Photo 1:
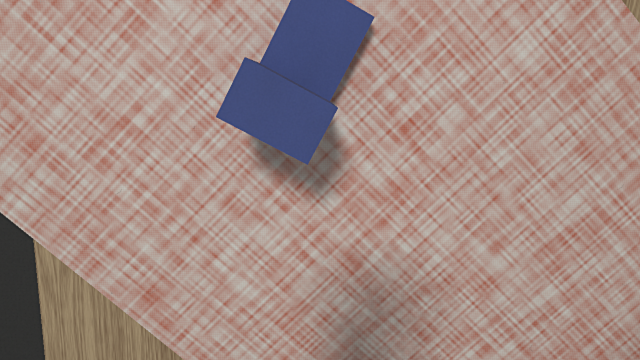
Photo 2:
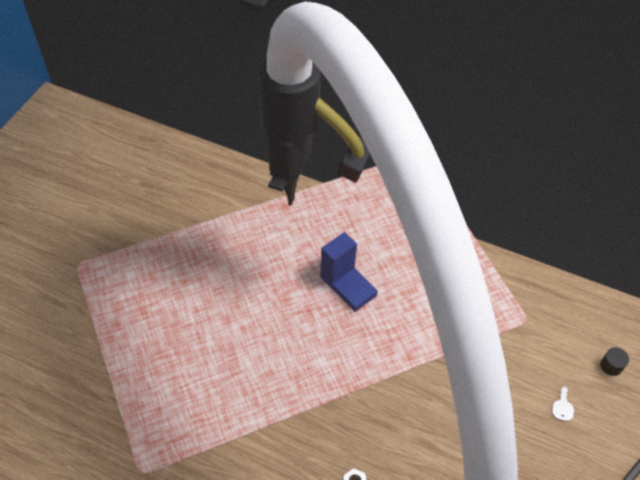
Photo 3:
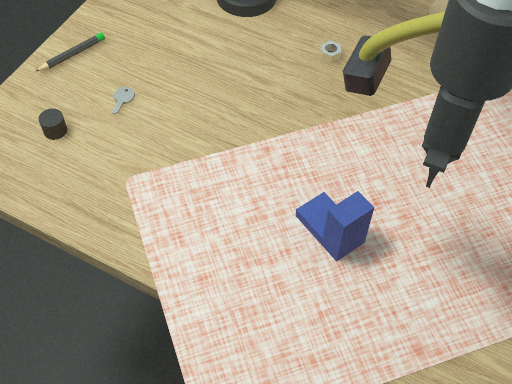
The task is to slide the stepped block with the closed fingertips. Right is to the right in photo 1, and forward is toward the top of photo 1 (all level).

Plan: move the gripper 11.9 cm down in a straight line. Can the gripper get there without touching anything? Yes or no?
Yes
